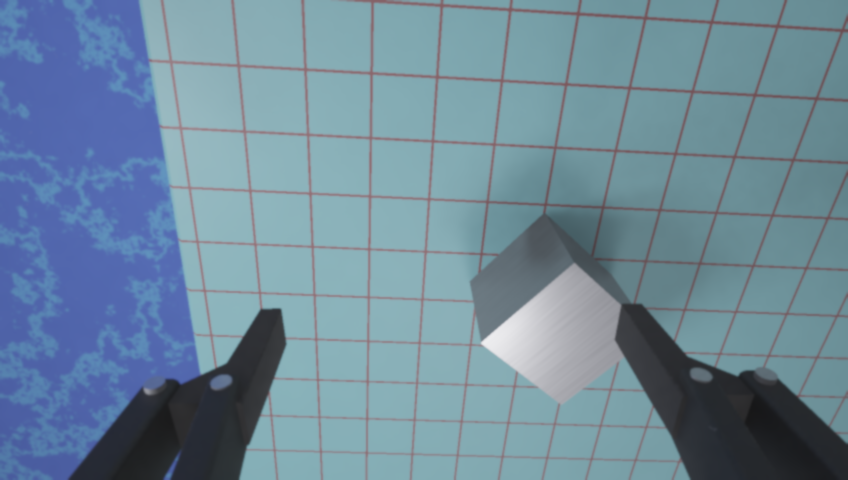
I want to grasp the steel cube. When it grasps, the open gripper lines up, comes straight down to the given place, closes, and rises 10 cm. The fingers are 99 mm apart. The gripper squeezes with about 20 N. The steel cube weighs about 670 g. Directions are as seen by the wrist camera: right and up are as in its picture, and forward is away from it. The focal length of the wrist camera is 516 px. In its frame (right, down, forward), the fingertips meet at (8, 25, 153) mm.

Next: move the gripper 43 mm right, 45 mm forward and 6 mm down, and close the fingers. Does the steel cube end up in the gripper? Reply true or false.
true
